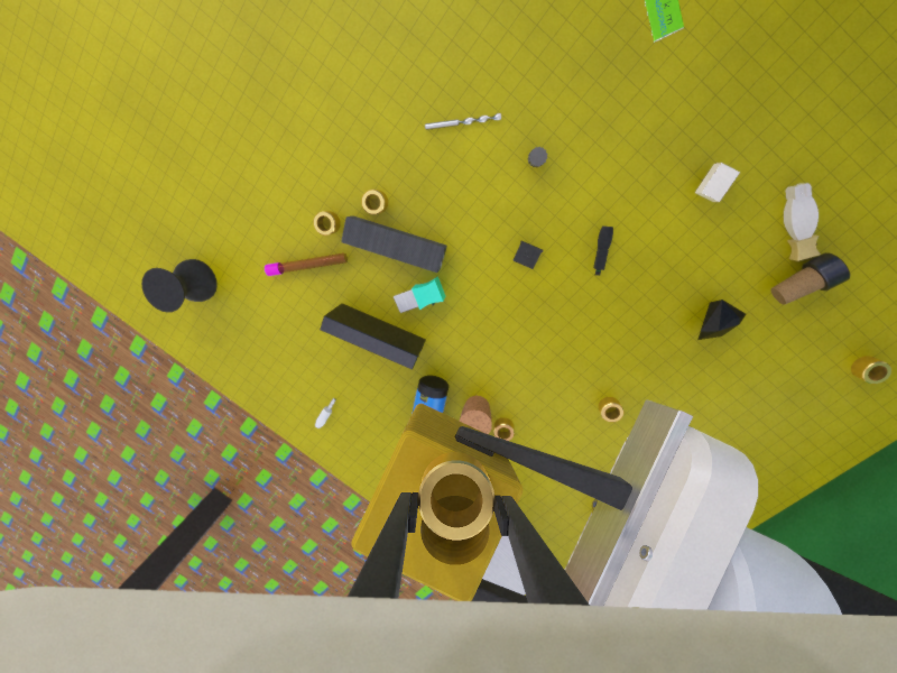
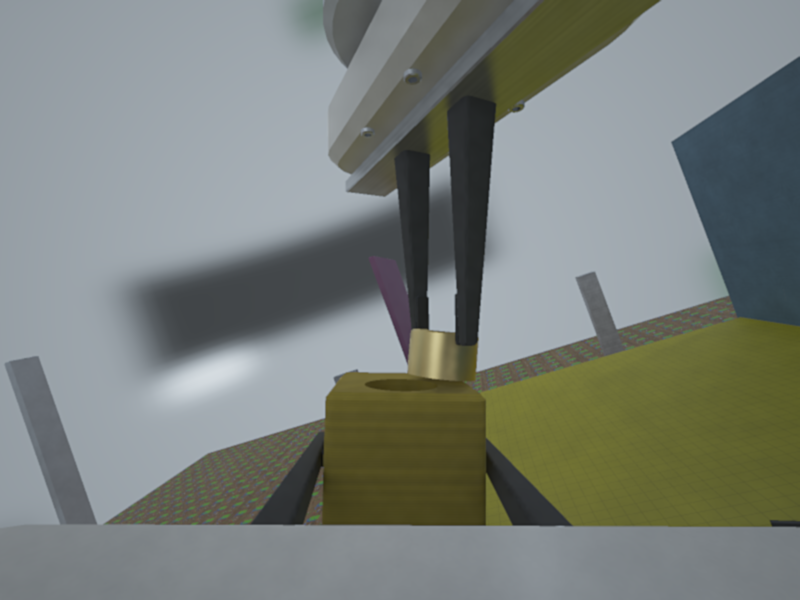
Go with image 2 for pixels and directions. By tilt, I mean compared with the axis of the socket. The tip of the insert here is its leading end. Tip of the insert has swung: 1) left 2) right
1
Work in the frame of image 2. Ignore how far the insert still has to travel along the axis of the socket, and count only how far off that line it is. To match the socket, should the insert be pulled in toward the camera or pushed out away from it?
Pulled in
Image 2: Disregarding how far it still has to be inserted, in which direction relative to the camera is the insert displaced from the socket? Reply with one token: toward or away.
away
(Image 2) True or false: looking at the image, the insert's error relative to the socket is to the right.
True
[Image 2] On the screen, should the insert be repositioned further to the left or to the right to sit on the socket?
It should be repositioned further to the left.
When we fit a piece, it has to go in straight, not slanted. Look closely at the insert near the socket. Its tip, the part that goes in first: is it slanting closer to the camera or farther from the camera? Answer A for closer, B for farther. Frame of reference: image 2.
A
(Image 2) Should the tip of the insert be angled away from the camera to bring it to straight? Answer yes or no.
yes
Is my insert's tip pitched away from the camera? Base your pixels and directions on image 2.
No.
